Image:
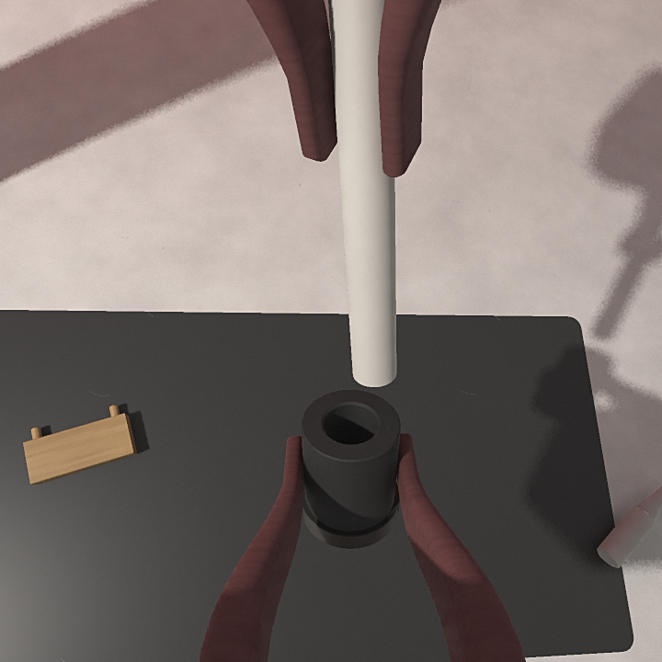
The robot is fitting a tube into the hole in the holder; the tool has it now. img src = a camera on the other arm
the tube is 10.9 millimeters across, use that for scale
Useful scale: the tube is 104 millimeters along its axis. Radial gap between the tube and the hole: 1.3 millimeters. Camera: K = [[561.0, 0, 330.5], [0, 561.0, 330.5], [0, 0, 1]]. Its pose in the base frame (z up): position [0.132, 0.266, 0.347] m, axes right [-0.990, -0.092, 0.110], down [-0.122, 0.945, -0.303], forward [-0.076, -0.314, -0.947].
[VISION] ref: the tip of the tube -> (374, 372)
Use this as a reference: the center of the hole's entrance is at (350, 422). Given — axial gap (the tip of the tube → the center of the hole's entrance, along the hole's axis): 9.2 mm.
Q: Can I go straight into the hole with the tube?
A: Not yet. Tilt the tube's rear end 4° right, pivoting on its leading end. Shift the tube 5.6 mm left and 8.4 mm closer to the camera. Then push it straight in.
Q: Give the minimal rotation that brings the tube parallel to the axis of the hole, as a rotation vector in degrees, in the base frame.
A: [-2, -3, -2]
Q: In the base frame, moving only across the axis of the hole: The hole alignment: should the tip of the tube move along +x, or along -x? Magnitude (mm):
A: +x, 6.0 mm
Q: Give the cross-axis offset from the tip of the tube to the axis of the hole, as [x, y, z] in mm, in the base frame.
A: [6.0, 7.1, 3.9]
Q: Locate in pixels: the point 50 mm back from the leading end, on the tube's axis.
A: (367, 177)
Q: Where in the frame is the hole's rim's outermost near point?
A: (349, 442)
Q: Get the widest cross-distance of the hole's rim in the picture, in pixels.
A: 55 px
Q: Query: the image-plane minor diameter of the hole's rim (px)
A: 39 px
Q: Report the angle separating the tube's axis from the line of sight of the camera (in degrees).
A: 51°
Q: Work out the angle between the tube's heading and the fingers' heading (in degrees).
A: 23°
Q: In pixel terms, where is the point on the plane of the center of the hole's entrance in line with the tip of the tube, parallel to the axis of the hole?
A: (373, 399)
